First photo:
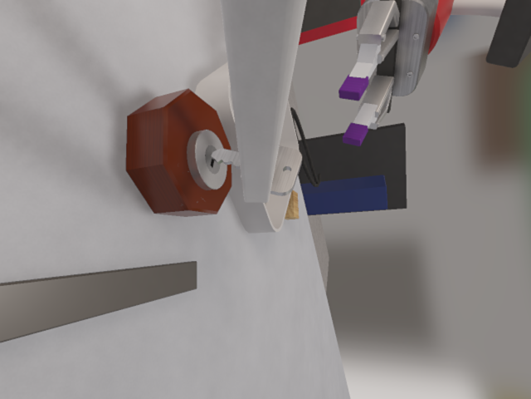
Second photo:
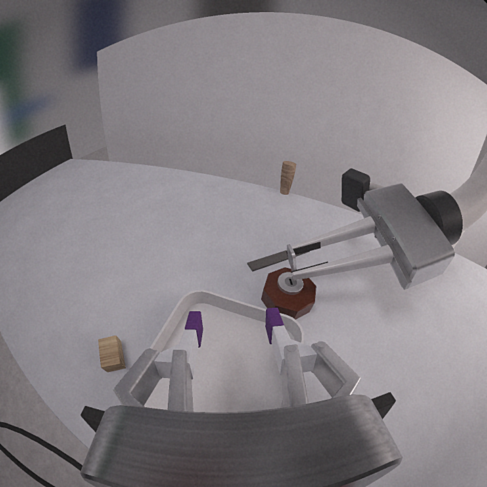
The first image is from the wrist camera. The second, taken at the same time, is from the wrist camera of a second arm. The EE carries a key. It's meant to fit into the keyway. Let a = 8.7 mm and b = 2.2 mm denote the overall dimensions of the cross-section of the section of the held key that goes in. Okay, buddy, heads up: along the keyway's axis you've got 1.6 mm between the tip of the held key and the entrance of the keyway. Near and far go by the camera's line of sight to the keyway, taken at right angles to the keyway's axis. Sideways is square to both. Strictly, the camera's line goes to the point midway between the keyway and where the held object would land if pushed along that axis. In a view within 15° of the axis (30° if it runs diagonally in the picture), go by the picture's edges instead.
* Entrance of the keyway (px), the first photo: (213, 159)
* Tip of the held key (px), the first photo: (212, 155)
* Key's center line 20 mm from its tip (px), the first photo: (249, 163)
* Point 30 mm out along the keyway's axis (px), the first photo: (268, 150)
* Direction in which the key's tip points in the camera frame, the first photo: [-0.95, -0.23, 0.23]
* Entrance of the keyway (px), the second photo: (290, 281)
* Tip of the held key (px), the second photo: (293, 280)
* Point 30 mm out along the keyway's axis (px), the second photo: (297, 263)
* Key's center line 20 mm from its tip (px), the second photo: (292, 266)
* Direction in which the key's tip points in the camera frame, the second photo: [0.22, 0.85, 0.48]
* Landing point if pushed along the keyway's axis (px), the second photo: (293, 281)
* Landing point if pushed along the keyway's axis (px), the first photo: (209, 155)
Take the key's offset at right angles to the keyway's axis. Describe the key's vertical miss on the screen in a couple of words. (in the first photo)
Too far up
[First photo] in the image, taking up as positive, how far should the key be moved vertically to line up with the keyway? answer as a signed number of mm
-2.2 mm
